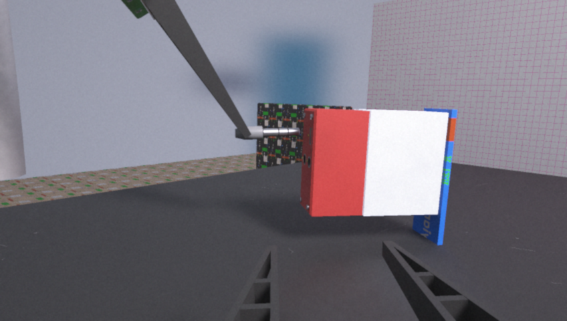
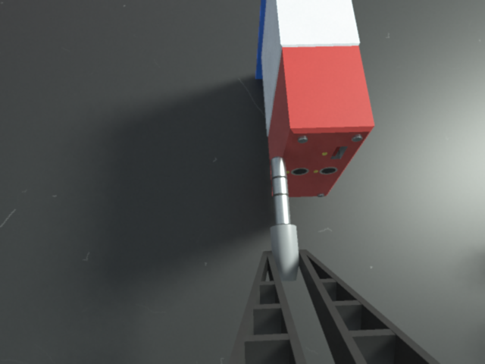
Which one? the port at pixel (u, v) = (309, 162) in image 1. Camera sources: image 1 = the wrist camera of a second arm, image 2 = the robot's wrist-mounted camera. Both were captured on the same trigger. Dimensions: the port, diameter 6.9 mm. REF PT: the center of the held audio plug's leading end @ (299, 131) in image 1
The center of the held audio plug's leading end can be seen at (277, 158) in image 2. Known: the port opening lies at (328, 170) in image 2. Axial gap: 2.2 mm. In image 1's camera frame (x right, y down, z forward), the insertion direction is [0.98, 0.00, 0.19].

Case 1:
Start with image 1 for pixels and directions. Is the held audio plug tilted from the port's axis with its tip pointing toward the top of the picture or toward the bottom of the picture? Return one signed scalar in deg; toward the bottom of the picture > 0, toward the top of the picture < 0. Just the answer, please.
-3
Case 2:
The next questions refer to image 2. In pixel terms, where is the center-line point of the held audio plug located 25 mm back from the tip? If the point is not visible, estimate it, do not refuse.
(282, 215)
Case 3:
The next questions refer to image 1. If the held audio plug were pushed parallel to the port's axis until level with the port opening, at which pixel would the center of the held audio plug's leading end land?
(301, 131)
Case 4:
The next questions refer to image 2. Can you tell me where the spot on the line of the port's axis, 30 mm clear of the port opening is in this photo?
(336, 231)
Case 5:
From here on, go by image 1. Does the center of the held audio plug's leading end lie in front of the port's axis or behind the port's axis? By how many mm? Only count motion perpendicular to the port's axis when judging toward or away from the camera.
24.4 mm behind
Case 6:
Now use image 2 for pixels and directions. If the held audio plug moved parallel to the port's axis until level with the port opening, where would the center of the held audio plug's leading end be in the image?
(277, 153)
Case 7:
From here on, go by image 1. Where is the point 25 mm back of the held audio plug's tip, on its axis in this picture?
(268, 132)
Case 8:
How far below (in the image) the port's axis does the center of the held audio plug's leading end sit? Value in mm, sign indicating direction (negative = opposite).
-23.2
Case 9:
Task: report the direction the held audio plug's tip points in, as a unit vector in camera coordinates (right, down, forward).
[0.98, -0.04, 0.19]
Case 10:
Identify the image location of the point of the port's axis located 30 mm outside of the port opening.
(269, 161)
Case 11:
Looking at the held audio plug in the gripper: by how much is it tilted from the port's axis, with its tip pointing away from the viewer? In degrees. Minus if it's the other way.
0
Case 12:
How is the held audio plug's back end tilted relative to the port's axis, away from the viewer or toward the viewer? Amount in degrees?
0°
